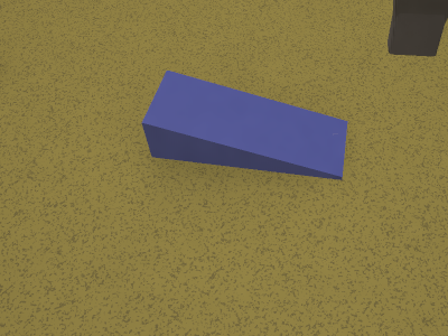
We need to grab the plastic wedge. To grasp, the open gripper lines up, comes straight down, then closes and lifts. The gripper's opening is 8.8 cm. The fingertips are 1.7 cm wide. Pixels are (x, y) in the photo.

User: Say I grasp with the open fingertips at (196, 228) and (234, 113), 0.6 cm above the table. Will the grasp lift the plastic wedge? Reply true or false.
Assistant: false
